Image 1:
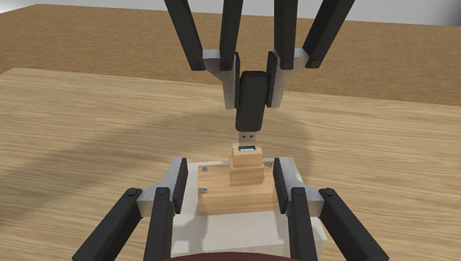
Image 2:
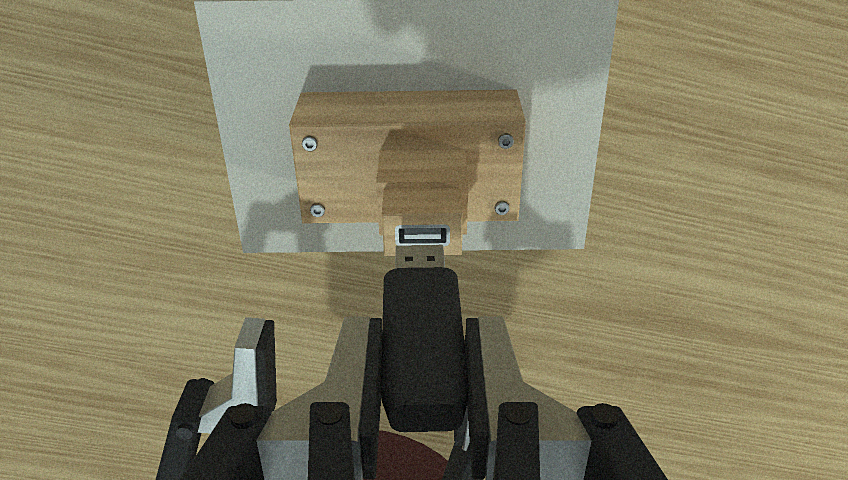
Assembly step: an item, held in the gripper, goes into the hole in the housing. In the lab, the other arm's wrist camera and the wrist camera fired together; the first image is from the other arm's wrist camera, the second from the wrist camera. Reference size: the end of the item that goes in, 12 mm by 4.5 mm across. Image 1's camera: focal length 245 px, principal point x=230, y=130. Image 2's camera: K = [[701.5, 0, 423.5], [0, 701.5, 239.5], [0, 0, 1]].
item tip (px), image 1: x=246, y=140
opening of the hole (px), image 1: x=247, y=148
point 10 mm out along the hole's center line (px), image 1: x=247, y=137
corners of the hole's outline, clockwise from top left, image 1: x=238, y=146, x=254, y=145, x=255, y=149, x=239, y=150
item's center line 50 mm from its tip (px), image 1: x=254, y=77
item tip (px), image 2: x=419, y=251
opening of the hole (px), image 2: x=422, y=235
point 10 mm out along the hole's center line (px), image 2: x=422, y=258
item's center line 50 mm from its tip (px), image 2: x=425, y=409
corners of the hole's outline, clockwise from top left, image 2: x=398, y=228, x=446, y=227, x=446, y=243, x=399, y=243
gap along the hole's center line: 7 mm
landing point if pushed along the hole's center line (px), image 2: x=419, y=235
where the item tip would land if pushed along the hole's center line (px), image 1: x=245, y=147

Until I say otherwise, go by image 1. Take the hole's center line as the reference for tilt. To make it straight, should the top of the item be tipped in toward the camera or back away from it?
It should be tipped 2 degrees back away from the camera.

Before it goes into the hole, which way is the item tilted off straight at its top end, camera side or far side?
Camera side

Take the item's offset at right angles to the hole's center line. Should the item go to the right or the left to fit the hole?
It should go to the right.

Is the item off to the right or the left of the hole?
It's off to the left.

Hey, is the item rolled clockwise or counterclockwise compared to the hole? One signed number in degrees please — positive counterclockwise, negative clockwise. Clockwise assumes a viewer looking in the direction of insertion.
-1

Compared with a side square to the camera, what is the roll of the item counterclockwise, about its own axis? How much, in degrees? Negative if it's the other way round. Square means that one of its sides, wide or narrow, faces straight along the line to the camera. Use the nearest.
+12
